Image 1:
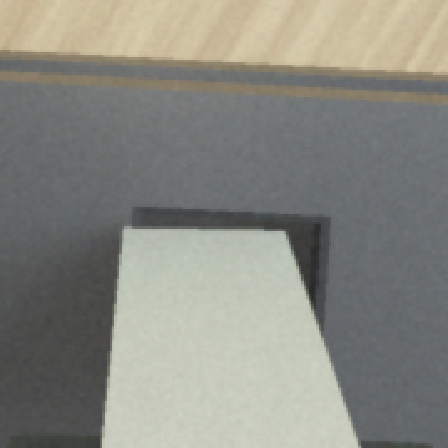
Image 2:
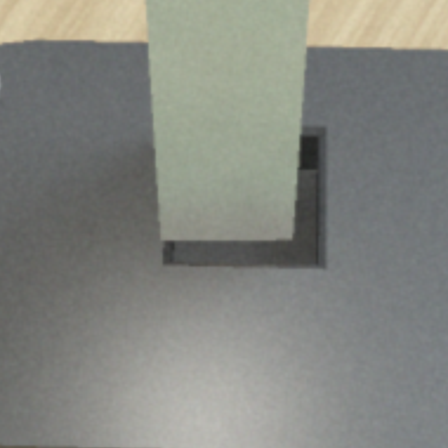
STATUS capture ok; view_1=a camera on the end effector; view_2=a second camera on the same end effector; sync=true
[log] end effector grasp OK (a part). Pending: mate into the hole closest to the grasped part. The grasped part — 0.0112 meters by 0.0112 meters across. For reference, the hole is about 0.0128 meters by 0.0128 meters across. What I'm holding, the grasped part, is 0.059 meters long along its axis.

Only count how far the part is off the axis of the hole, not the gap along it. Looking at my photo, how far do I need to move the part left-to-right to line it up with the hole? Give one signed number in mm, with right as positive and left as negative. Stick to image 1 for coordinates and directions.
+2 mm
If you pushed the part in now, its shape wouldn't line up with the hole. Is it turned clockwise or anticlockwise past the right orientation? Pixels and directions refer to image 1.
It's turned anticlockwise past it.
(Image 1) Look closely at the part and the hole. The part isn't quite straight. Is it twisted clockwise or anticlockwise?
anticlockwise
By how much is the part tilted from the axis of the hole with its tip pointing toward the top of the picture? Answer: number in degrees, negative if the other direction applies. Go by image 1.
0
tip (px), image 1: (202, 308)
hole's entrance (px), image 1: (226, 308)
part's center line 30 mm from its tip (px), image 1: (213, 420)
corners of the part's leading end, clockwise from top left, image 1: (123, 228), (284, 231), (279, 387), (121, 384)
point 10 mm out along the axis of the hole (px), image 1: (230, 339)
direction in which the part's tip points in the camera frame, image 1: [0.00, -0.16, 0.99]
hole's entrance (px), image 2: (246, 194)
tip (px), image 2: (226, 181)
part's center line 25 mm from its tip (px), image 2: (226, 27)
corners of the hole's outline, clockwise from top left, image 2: (175, 128), (319, 132), (319, 262), (170, 258)
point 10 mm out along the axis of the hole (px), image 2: (247, 139)
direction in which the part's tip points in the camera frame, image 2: [0.01, 0.45, 0.89]
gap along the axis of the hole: 2 mm
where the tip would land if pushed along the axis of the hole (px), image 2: (226, 191)
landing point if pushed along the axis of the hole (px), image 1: (201, 303)
